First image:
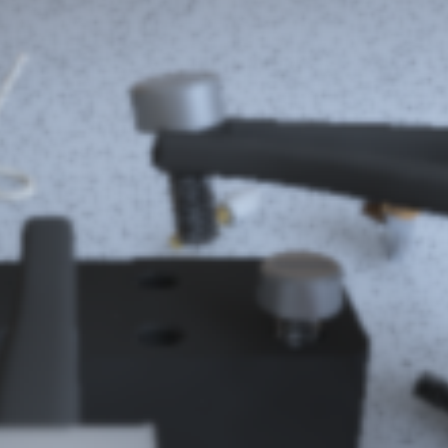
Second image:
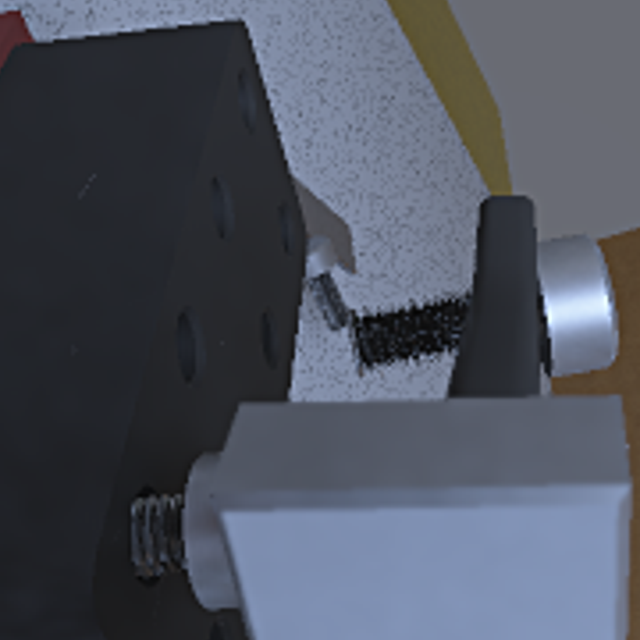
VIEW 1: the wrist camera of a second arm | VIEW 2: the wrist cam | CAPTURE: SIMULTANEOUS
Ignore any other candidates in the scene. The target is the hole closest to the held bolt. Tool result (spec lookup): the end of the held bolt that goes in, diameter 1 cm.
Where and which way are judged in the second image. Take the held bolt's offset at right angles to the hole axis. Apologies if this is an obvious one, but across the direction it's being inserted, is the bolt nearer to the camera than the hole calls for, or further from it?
nearer
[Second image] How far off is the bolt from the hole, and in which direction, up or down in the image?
2 mm down
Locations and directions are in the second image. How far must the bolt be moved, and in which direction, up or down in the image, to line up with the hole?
2 mm up
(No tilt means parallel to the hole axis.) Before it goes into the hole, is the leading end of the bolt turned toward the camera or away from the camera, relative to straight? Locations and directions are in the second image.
toward
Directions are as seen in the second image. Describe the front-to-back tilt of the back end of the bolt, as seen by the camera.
Leaning away from the camera
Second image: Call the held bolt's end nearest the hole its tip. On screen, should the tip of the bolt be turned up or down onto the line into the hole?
up
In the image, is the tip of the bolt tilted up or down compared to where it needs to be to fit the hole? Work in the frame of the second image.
down
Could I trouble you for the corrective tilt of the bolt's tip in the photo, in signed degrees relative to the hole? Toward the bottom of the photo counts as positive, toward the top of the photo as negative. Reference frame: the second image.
-4.2°
